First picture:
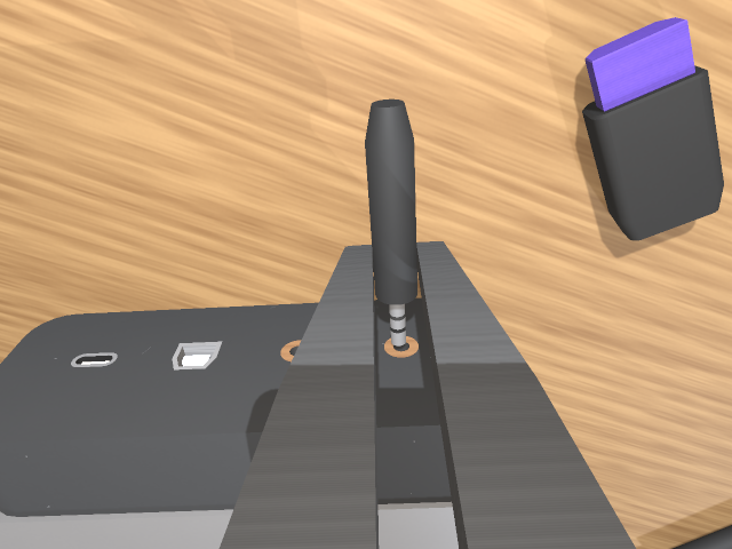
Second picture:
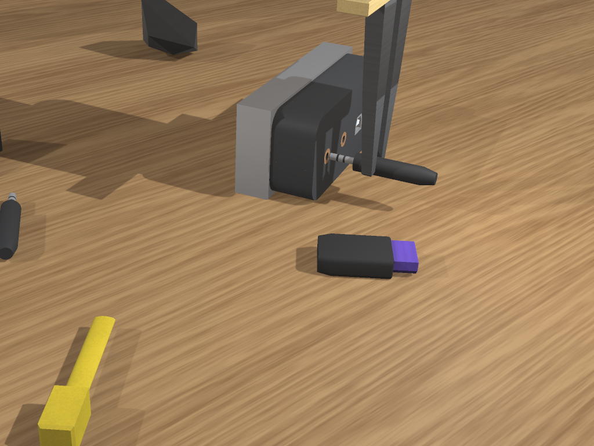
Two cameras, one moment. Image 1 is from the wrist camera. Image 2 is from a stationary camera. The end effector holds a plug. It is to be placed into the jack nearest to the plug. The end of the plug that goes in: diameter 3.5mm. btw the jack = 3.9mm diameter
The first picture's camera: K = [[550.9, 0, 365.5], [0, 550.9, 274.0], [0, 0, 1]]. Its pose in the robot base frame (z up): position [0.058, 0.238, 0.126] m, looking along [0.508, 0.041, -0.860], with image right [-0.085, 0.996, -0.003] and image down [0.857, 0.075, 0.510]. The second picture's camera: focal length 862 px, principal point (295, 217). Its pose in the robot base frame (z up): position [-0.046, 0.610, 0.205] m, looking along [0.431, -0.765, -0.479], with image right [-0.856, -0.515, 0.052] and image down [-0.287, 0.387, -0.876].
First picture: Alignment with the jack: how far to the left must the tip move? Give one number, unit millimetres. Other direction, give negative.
-0.6

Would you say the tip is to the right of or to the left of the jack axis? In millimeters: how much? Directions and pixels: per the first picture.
left, 0.6 mm

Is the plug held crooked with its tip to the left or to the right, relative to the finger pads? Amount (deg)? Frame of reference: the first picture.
right, 0.5°

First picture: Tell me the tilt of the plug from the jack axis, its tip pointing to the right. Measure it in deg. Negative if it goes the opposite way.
0.5
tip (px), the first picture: (398, 343)
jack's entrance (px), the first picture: (401, 346)
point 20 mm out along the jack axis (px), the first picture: (399, 273)
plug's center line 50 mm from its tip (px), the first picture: (389, 133)
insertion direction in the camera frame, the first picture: [0.06, 0.86, 0.51]
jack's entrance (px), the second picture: (326, 156)
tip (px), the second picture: (329, 155)
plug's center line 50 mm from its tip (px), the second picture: (424, 176)
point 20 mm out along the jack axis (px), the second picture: (364, 164)
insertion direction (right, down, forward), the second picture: [-0.92, -0.23, 0.32]
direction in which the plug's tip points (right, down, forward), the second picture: [-0.92, -0.22, 0.31]
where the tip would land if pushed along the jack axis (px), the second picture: (327, 155)
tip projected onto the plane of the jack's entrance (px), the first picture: (398, 347)
